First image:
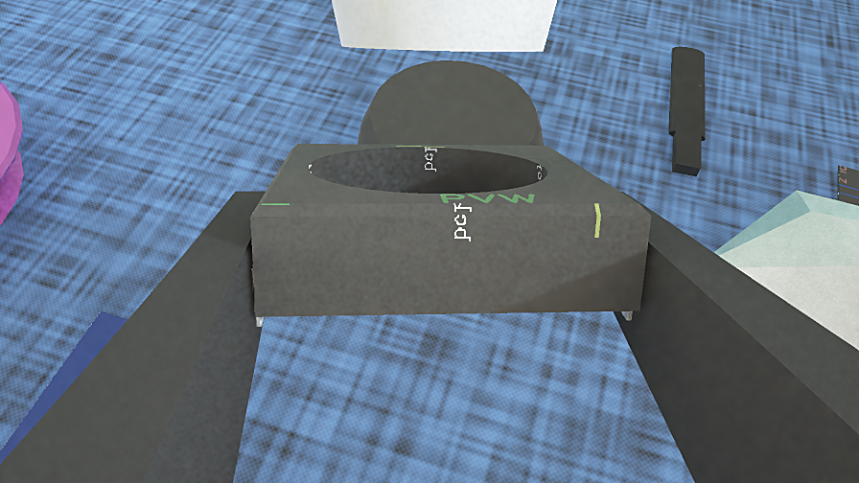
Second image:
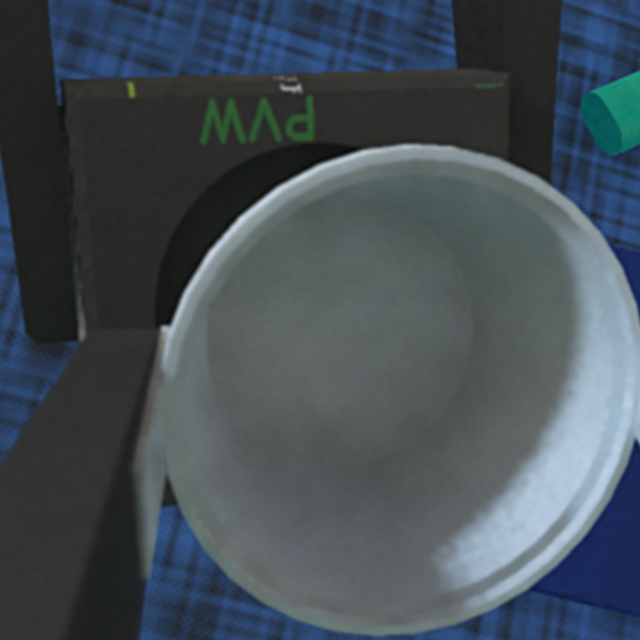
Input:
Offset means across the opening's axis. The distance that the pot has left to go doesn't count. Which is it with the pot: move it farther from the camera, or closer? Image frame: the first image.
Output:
Move it farther from the camera, 1 mm.
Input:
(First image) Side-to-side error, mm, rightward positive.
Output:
2 mm
